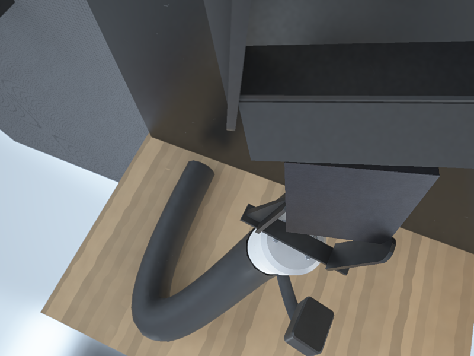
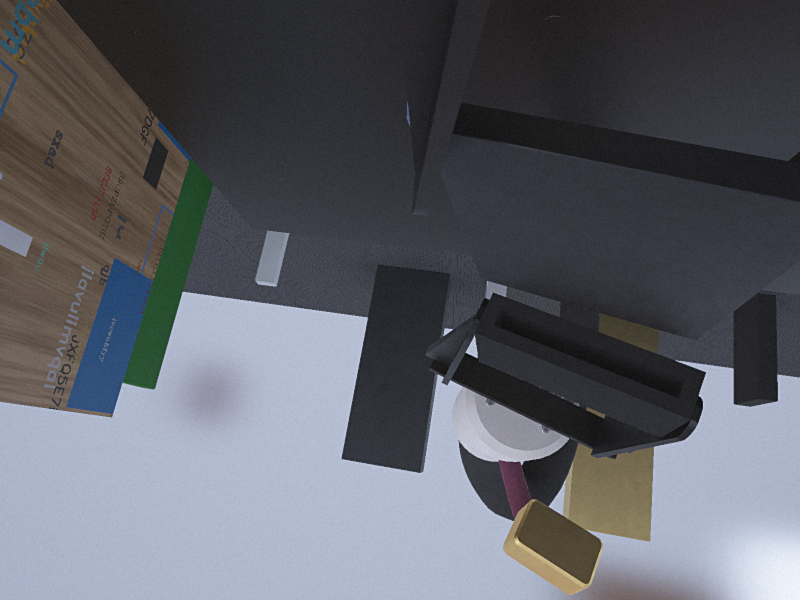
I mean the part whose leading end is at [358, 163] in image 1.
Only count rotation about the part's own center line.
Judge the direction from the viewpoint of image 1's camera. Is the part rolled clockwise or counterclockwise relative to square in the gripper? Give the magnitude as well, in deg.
15° counterclockwise

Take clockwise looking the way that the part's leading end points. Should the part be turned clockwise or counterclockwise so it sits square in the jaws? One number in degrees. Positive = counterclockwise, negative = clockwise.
15

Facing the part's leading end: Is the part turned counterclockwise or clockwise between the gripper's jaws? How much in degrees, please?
15° counterclockwise
